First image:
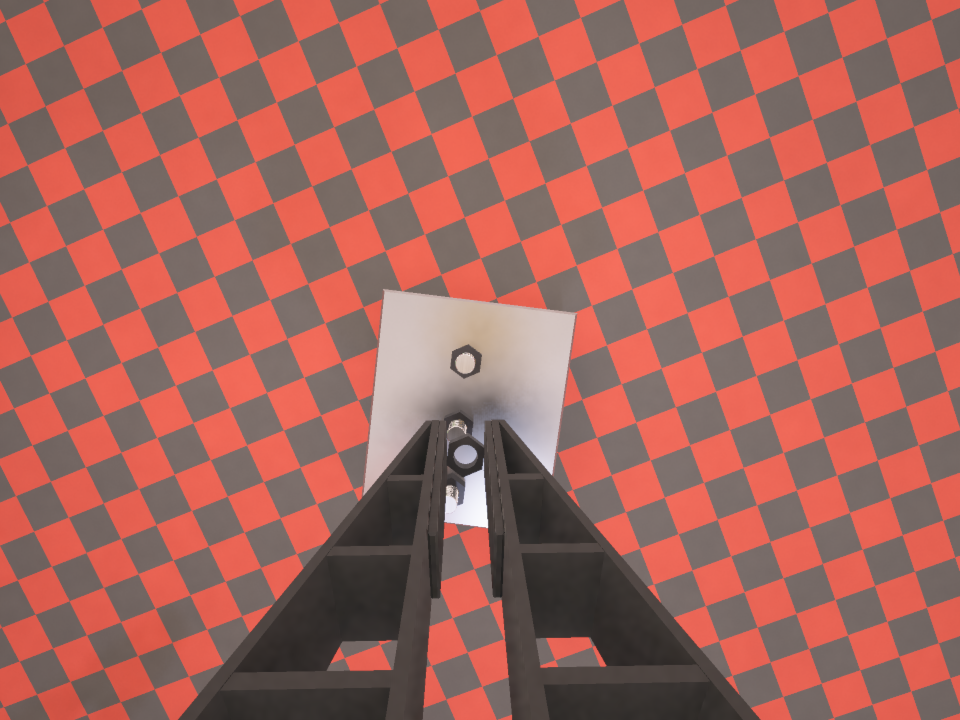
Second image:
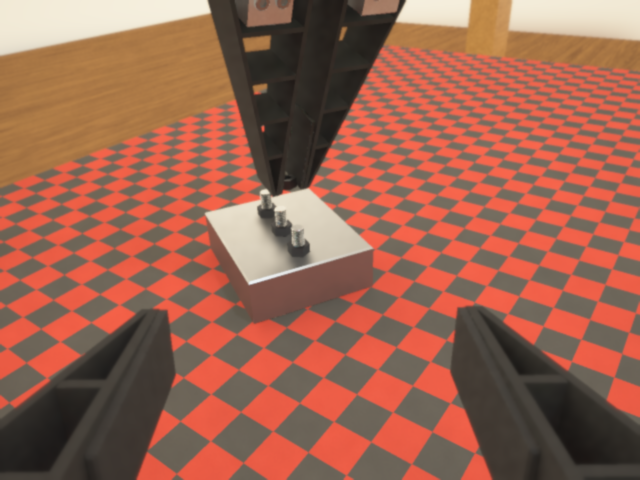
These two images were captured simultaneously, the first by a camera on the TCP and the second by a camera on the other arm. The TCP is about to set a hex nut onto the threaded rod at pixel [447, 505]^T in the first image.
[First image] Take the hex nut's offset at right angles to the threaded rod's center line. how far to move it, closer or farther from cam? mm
farther, 20.7 mm
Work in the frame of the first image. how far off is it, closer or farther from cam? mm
closer, 20.7 mm
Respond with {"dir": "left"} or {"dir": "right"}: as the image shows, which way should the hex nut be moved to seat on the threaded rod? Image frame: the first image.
{"dir": "left"}
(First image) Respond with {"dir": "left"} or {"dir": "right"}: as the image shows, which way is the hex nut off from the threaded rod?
{"dir": "right"}
